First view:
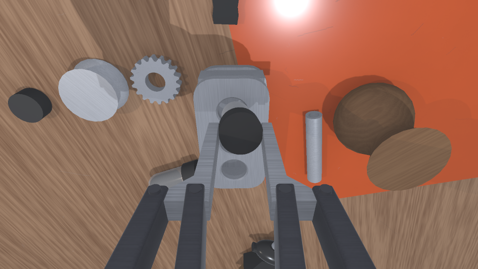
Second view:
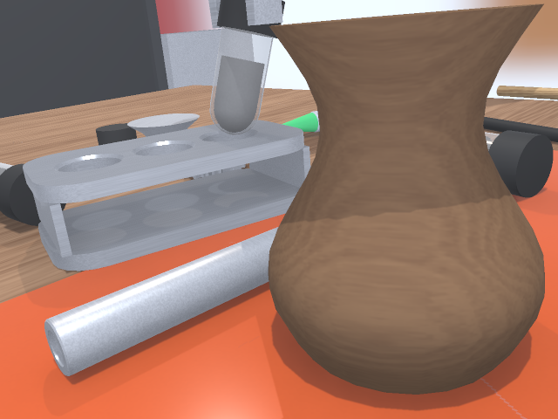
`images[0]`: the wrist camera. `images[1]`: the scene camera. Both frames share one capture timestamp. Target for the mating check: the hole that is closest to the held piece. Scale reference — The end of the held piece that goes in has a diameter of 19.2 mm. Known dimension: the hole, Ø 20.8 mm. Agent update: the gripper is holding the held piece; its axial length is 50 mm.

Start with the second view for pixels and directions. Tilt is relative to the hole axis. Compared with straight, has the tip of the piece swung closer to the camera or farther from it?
closer

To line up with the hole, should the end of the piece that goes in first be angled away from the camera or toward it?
away

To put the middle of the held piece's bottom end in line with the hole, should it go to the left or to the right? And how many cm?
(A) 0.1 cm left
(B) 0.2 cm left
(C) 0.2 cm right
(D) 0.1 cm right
A

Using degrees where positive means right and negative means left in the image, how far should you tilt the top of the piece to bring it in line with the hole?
-16°

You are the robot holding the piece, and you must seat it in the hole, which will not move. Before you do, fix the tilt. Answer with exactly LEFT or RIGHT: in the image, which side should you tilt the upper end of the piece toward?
LEFT
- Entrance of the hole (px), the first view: [232, 112]
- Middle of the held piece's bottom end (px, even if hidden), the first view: [235, 112]
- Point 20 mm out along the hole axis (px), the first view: [231, 127]
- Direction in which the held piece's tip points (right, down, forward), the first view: [-0.08, -0.30, 0.95]
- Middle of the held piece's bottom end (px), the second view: [230, 133]
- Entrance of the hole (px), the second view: [228, 134]
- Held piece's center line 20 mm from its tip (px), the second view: [239, 81]
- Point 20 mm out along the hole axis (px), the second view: [222, 82]
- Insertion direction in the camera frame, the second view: [0.08, 0.94, 0.34]
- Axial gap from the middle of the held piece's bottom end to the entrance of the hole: 0.1 cm
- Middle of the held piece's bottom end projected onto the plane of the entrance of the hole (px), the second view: [231, 135]
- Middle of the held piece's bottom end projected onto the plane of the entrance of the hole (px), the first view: [235, 112]

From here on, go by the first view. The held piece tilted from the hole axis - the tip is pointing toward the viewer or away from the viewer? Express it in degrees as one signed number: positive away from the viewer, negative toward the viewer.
16
